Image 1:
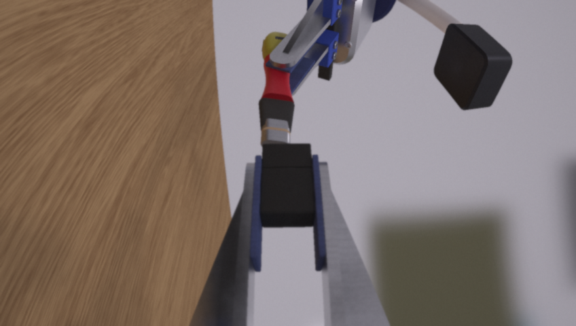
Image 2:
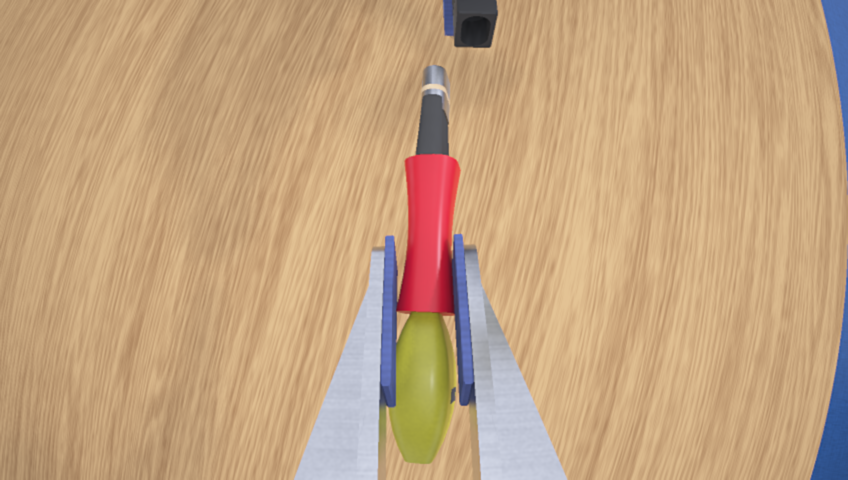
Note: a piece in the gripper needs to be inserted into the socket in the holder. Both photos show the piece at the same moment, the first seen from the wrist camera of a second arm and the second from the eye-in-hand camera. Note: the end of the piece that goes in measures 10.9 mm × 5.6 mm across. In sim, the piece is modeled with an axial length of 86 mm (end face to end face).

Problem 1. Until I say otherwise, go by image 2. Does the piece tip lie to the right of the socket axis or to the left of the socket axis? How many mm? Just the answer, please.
left, 10 mm
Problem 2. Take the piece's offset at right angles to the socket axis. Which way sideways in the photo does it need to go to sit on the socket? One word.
right
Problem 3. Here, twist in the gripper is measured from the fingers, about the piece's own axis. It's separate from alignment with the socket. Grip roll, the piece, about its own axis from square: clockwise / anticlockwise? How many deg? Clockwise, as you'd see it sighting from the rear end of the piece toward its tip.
anticlockwise, 11°
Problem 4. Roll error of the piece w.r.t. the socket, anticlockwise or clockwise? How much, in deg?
anticlockwise, 11°
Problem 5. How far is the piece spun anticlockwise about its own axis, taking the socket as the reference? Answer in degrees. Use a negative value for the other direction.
+11
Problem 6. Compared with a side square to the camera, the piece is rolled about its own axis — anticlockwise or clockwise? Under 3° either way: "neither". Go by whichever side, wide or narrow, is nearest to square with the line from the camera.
anticlockwise
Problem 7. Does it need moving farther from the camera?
No.
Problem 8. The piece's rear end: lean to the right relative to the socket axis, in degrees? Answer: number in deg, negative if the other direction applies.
-3
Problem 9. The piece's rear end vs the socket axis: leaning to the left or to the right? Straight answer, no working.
left
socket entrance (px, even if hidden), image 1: (286, 152)
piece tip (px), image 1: (275, 145)
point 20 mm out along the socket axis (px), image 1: (286, 109)
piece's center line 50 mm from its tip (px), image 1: (277, 69)
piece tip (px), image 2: (436, 76)
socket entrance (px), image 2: (475, 31)
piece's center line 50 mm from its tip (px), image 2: (427, 288)
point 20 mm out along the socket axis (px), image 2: (479, 101)
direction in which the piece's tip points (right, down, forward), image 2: [0.04, -0.98, 0.21]
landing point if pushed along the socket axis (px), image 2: (435, 40)
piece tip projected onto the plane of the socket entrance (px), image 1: (275, 170)
